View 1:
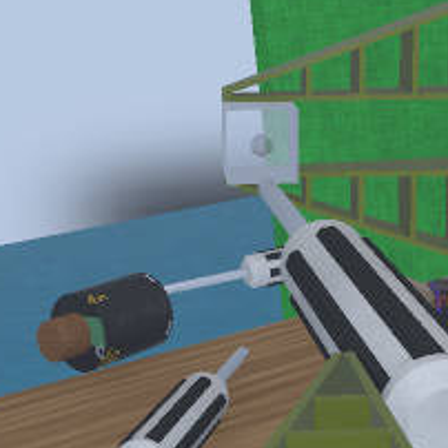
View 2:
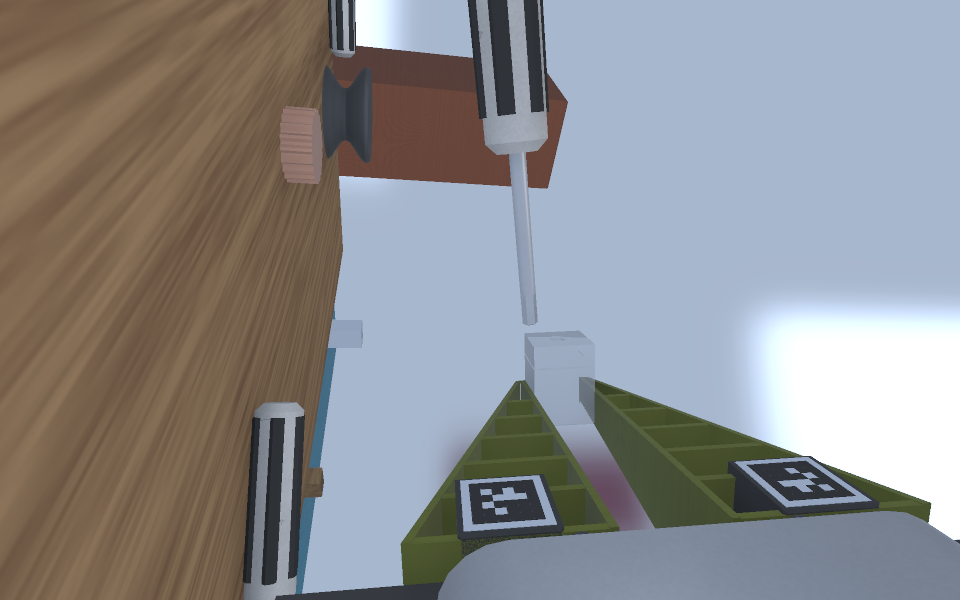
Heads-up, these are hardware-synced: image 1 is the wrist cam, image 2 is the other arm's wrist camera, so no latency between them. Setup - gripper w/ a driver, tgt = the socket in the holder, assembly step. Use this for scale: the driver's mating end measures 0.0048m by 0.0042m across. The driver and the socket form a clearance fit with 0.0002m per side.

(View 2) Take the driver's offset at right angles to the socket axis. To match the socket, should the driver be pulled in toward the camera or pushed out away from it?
Pushed out
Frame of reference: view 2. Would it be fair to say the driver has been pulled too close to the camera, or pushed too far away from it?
pulled
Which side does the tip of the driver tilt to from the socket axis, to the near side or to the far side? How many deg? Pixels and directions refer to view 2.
8.0 degrees to the far side
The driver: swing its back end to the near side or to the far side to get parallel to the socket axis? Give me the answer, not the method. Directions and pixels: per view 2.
far side
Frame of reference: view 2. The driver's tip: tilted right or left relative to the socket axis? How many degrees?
3.2 degrees right
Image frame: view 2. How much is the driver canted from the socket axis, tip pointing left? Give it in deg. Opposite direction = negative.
-3.2
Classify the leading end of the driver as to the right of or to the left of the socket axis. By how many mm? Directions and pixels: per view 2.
8.7 mm left
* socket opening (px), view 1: (262, 147)
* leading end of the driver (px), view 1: (266, 186)
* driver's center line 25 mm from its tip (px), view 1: (289, 216)
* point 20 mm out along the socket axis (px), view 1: (269, 161)
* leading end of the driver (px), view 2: (530, 323)
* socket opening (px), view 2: (558, 338)
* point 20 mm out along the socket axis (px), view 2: (557, 276)
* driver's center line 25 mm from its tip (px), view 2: (524, 245)
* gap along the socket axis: 5.6 mm
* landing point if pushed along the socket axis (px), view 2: (530, 340)
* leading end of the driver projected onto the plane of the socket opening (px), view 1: (264, 182)
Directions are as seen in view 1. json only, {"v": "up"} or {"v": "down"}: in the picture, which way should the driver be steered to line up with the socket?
{"v": "up"}
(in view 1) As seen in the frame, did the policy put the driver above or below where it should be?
Below
